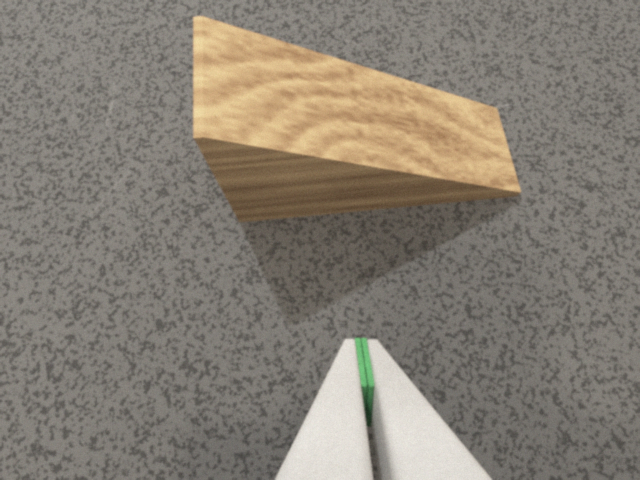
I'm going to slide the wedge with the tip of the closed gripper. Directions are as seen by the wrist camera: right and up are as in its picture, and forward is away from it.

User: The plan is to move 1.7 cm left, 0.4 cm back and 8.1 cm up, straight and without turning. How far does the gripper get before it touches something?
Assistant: About 4.3 cm

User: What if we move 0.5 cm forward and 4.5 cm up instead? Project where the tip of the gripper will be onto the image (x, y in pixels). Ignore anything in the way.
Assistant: (357, 180)

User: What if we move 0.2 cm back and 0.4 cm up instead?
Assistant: (360, 341)
